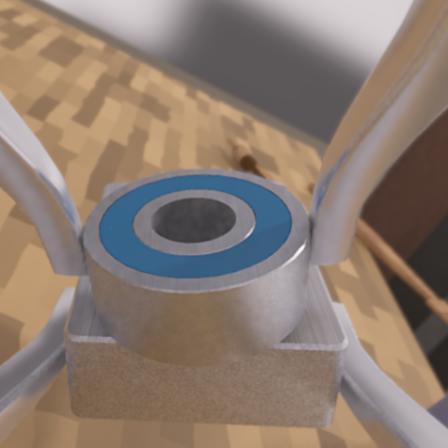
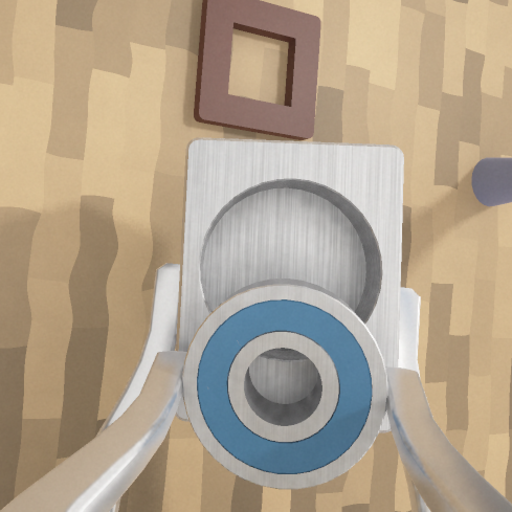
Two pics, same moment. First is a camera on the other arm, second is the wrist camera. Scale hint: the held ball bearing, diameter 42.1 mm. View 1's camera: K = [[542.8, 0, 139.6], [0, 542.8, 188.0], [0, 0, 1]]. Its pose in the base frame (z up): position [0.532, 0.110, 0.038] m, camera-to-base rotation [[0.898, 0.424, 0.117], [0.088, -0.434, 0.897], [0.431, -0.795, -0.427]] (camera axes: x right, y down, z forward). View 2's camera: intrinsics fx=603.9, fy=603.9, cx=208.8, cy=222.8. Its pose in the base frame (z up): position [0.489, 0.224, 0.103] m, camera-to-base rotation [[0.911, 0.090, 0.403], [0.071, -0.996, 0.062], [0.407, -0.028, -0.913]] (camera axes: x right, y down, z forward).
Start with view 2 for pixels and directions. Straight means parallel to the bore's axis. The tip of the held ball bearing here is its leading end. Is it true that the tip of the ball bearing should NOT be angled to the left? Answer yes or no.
no

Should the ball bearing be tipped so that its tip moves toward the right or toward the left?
Its tip should move toward the left.

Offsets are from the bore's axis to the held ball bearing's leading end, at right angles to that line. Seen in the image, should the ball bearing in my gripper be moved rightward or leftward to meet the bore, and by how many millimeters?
Rightward, 2 mm

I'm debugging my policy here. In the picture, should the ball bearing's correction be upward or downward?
Upward

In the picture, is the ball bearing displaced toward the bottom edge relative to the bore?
Yes

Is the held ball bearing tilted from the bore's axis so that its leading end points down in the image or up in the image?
Up

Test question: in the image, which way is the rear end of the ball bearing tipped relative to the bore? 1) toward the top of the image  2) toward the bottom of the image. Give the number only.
2
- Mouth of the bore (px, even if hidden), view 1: [197, 237]
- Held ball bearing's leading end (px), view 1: [197, 286]
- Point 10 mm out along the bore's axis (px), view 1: [199, 200]
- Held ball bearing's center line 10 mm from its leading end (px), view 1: [195, 245]
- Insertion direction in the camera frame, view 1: [0.01, 0.90, 0.43]
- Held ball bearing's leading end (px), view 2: [283, 369]
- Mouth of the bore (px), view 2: [289, 269]
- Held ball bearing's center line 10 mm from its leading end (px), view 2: [283, 379]
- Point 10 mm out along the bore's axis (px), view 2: [294, 269]
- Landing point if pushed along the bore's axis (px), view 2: [282, 367]
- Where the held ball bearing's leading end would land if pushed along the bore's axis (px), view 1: [197, 295]

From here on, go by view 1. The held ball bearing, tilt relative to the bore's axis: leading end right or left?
Right

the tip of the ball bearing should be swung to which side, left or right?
left

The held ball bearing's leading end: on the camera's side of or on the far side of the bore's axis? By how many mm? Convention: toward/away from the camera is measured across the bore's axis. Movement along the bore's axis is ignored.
23 mm to the camera's side

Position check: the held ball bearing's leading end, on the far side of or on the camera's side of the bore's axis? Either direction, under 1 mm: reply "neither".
Camera's side
